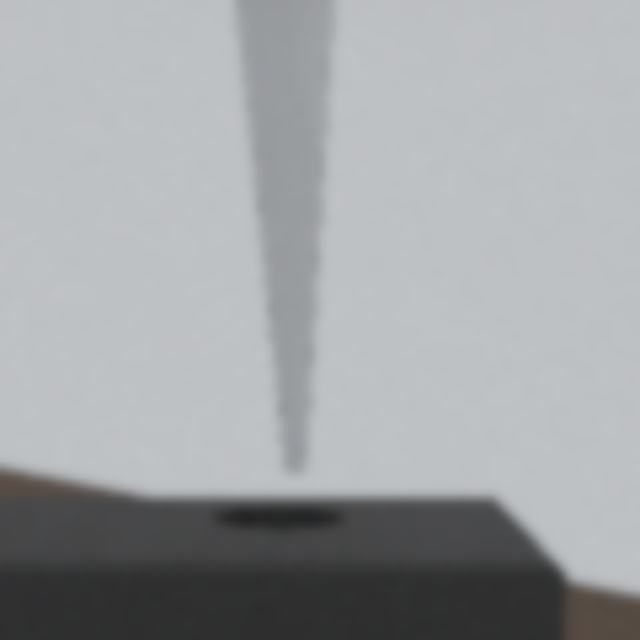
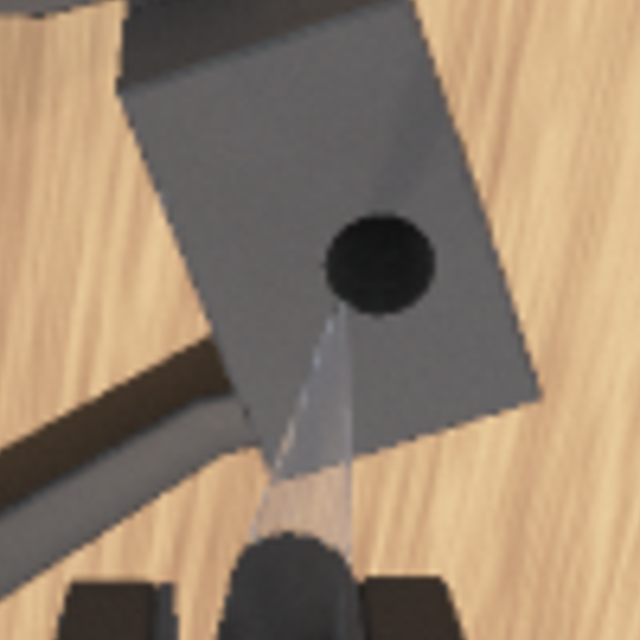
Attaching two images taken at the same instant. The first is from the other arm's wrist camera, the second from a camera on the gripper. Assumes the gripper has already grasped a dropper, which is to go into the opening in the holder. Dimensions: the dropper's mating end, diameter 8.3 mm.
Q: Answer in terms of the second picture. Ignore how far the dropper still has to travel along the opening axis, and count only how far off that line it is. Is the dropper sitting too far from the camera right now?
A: Yes
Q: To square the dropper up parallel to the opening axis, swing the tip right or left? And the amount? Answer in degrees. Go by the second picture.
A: 8° left
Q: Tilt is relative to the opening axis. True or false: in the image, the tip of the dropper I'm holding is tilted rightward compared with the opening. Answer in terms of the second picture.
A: True
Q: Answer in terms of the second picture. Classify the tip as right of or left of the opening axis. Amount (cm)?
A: 0.38 cm left
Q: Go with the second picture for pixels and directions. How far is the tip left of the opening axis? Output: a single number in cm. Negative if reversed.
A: 0.38
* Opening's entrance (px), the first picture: (278, 517)
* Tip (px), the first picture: (295, 471)
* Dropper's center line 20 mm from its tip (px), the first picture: (289, 198)
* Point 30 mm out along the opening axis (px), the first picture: (280, 113)
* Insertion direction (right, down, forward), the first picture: [0.00, 0.99, 0.14]
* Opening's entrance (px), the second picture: (380, 265)
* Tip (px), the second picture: (343, 309)
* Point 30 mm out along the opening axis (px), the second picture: (409, 426)
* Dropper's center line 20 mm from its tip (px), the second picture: (323, 418)
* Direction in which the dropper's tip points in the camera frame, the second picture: [0.12, -0.38, 0.92]
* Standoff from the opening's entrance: 0.41 cm
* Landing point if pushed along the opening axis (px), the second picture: (341, 289)
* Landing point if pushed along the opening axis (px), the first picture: (295, 527)
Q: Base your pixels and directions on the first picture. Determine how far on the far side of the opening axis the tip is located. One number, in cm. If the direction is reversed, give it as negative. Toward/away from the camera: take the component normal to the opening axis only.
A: -0.40
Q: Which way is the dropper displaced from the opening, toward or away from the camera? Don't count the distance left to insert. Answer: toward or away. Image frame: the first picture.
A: toward
